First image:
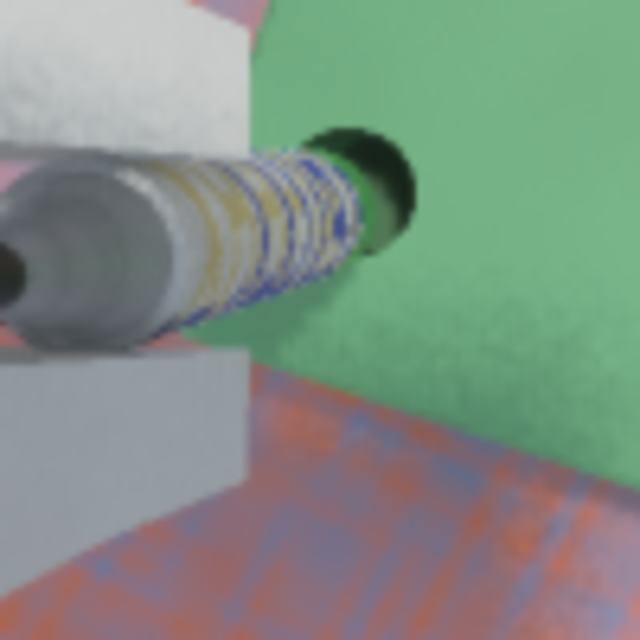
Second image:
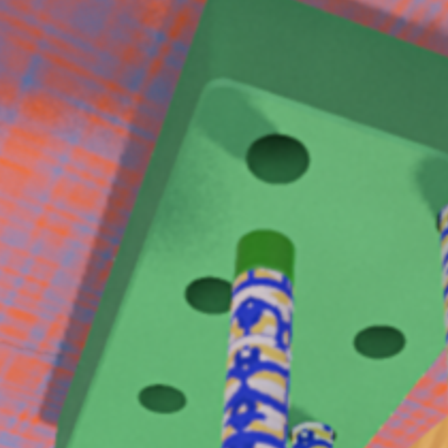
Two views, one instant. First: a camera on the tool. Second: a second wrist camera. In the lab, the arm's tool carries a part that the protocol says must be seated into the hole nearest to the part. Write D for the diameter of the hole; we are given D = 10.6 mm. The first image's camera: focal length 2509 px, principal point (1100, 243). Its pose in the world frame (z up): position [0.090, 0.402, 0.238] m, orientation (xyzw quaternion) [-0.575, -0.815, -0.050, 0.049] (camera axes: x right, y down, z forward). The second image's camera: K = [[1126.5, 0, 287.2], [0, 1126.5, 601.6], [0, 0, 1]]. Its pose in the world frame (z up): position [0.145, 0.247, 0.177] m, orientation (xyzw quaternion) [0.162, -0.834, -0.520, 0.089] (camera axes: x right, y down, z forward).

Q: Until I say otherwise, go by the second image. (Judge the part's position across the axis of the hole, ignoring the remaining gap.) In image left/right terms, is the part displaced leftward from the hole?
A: Yes
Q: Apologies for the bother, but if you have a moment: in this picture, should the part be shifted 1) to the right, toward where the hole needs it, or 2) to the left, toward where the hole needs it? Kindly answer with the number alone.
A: 1
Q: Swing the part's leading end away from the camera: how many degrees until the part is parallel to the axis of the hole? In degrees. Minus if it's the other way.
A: 1.1
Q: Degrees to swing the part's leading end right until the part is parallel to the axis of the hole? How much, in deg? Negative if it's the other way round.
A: -1.0
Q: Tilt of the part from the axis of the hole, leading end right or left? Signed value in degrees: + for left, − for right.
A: -1.0
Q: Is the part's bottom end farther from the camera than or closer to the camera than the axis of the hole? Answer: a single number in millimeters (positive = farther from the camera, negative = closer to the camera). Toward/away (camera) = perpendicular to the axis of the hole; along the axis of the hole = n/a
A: 0
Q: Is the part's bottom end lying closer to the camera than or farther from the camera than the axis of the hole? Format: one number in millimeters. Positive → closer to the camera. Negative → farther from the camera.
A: 0
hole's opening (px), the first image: (349, 193)
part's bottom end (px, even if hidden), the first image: (312, 213)
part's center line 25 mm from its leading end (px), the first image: (251, 225)
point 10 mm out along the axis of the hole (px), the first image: (328, 193)
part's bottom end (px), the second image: (266, 245)
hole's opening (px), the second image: (277, 159)
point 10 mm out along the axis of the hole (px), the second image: (276, 205)
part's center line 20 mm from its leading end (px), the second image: (259, 349)
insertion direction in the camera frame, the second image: [0.02, -0.90, 0.44]
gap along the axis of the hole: 18 mm
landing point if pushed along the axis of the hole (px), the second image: (269, 160)
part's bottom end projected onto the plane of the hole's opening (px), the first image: (352, 210)
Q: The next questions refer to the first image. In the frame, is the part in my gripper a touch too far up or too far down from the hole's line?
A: down
